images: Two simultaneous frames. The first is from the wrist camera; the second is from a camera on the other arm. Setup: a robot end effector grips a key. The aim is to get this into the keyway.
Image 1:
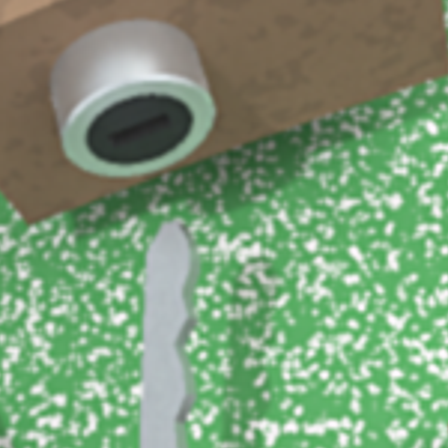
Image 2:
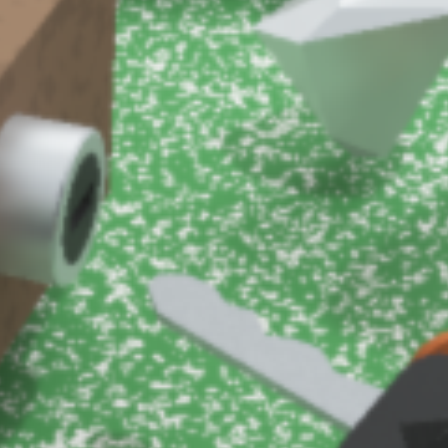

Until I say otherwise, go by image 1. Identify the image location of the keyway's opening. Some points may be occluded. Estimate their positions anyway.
[139, 130]
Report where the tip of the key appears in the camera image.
[175, 224]
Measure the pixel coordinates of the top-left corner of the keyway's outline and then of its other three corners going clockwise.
[106, 135], [165, 112], [172, 125], [114, 147]
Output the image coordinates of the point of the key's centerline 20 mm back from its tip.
[169, 398]
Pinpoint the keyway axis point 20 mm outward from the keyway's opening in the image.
[180, 278]
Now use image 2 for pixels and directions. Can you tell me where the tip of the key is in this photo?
[153, 284]
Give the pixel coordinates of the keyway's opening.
[81, 208]
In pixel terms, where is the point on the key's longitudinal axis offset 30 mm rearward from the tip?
[381, 418]
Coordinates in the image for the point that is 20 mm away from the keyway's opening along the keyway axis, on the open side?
[259, 244]
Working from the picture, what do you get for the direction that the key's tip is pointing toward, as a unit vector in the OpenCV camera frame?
[-0.77, -0.52, 0.38]
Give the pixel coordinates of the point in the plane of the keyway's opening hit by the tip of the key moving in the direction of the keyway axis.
[79, 269]
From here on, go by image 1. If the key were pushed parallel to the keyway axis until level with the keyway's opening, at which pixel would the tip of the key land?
[158, 166]
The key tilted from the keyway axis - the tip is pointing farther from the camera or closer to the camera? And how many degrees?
Closer, 11°
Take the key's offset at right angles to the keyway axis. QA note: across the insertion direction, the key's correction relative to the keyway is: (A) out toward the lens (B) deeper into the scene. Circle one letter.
A
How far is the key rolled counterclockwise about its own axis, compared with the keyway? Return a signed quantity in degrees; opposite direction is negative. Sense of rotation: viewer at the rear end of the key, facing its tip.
21
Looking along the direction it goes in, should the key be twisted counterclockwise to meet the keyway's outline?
No.
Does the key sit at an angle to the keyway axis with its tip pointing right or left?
Right
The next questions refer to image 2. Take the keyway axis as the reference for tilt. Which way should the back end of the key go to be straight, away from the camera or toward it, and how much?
Away from the camera, 11 degrees.
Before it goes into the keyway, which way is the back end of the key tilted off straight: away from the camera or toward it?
The back end is tilted 11° toward the camera.
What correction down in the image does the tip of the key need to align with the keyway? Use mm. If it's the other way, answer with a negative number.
-6
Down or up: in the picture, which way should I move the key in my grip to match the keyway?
up
